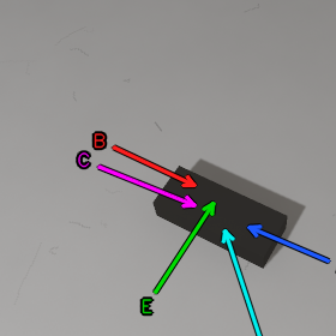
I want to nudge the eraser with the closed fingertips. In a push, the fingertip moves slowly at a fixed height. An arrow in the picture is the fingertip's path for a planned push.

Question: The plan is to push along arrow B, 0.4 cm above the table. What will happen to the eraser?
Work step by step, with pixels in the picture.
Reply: The push goes from [114, 147] to [194, 185].
In the picture, it goes mostly right.
The center of mass is at [219, 215].
The push's line passes above the center of mass.
Pushing right, above the center of mass, turns it clockwise.
Answer: It slides, and turns clockwise by about 10° (seen from above).
